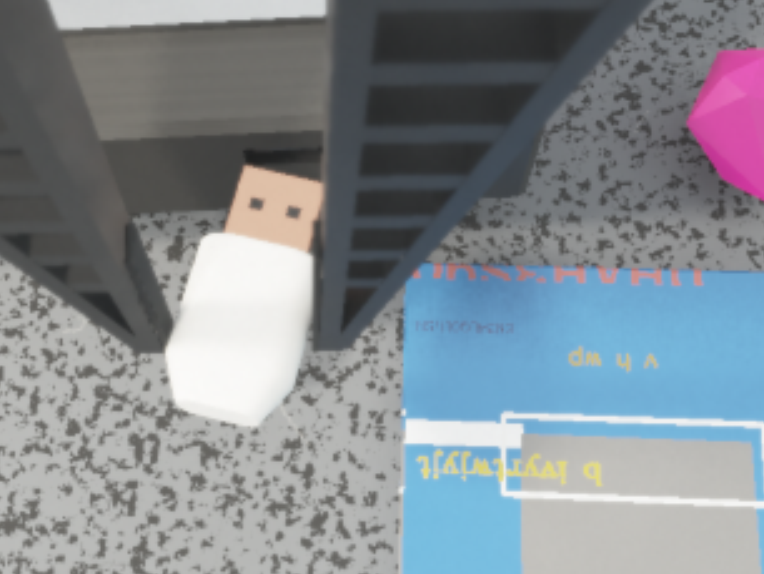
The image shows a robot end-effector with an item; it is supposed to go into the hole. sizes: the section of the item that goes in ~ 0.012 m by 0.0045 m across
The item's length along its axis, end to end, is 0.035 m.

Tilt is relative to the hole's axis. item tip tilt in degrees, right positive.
15.3

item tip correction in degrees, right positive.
-15.3

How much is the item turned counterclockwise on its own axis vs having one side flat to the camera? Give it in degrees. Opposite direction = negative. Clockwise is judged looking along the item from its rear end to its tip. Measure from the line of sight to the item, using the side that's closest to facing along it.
8.8

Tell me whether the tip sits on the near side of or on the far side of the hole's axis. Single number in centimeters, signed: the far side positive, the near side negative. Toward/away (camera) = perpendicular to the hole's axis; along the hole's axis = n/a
-0.59

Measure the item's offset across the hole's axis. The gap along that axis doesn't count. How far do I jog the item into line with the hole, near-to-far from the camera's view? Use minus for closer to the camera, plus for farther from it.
+5.9 mm
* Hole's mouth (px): (286, 155)
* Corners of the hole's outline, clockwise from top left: (242, 149), (328, 145), (329, 161), (246, 165)
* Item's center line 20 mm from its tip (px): (248, 307)
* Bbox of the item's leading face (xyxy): [244, 163, 326, 197]
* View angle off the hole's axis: 62.7°
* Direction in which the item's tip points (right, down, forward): [0.24, -0.91, 0.34]
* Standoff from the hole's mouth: 0.70 cm
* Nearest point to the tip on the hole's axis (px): (287, 198)
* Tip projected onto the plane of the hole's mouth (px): (285, 136)
